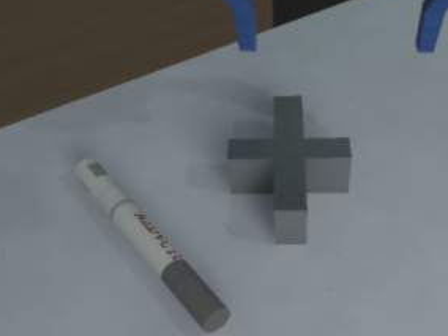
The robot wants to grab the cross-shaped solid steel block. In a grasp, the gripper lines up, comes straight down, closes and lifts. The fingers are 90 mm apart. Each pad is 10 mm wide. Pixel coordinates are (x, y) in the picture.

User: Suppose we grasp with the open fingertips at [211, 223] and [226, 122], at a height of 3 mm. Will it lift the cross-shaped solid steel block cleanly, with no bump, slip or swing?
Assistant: No.
